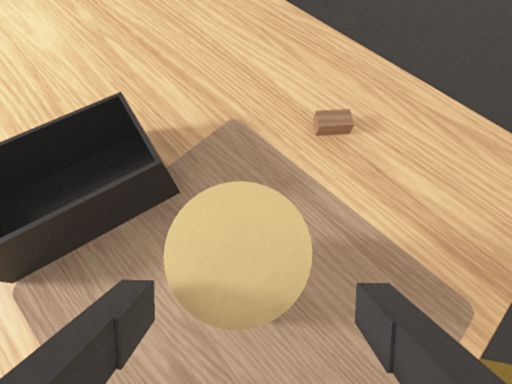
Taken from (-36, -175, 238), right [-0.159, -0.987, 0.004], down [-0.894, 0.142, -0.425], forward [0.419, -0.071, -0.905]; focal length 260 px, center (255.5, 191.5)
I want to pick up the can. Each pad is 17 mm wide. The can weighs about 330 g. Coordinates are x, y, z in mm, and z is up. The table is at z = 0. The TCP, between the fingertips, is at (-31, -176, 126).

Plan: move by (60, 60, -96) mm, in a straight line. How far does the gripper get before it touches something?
About 28 mm

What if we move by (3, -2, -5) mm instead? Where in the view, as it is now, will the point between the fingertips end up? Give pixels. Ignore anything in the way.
(257, 294)

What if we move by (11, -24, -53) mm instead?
(291, 279)
